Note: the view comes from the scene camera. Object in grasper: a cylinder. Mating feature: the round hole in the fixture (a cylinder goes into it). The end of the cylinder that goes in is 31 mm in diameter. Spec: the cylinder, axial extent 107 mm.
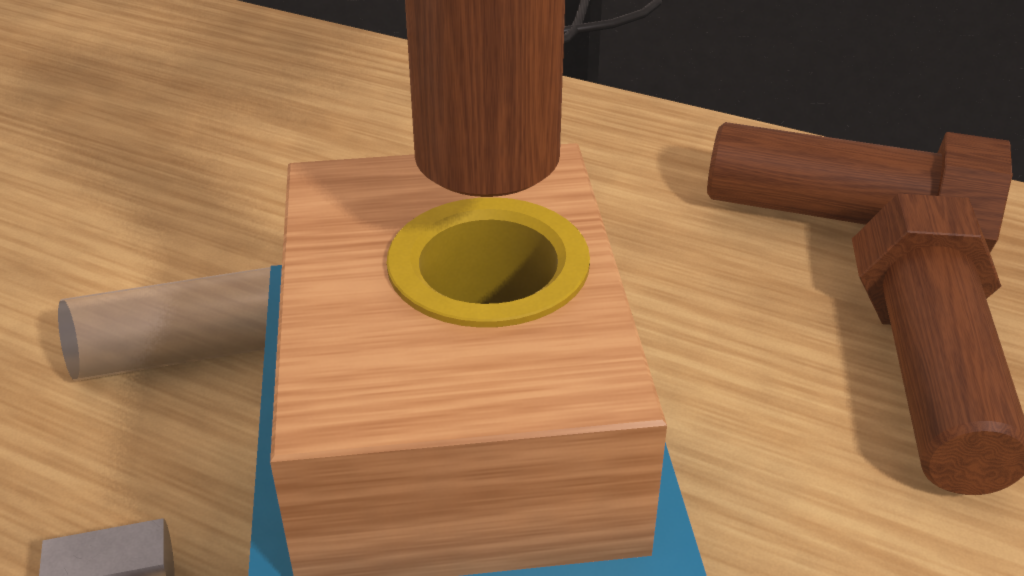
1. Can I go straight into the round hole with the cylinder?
Yes. It's lined up and straight, so slide it straight in.
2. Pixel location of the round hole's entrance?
(488, 253)
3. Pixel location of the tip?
(487, 161)
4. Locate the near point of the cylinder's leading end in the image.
(488, 196)
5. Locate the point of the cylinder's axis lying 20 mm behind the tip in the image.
(486, 77)
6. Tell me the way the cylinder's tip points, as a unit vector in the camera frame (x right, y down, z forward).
[0.00, 0.78, 0.63]
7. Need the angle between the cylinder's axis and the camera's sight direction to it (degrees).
57
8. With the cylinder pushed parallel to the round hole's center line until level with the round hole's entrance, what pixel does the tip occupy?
(489, 253)
